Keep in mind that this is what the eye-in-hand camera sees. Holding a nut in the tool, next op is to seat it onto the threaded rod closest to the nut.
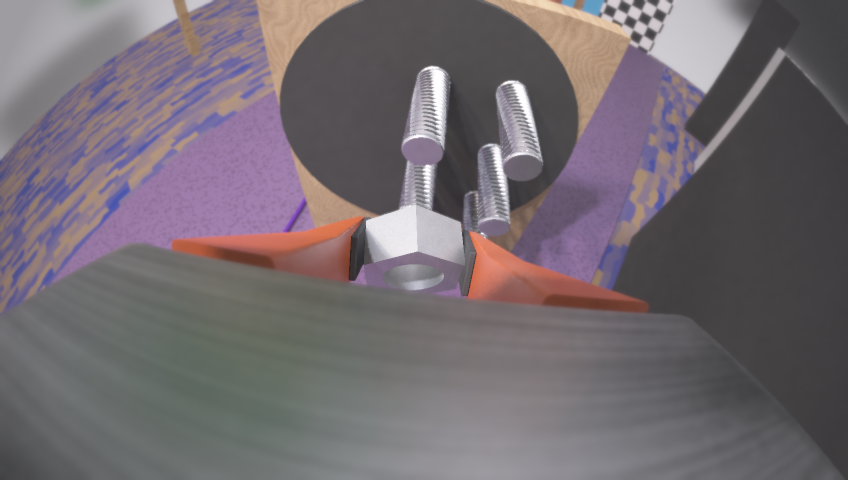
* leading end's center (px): (412, 235)
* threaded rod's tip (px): (422, 152)
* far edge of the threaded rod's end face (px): (420, 165)
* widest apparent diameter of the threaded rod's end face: 40 px
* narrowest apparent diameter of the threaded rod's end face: 28 px
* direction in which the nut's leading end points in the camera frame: [-0.04, -0.86, 0.52]
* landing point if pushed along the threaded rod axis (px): (424, 146)
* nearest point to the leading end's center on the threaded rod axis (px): (409, 239)
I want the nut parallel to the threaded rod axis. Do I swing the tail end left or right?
left
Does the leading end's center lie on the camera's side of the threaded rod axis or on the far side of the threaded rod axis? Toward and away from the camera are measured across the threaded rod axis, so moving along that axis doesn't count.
camera's side
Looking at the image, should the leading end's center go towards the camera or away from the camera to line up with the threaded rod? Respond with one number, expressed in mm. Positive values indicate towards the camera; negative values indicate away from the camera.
-3.5
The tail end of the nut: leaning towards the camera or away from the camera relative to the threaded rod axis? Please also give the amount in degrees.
towards, 1°
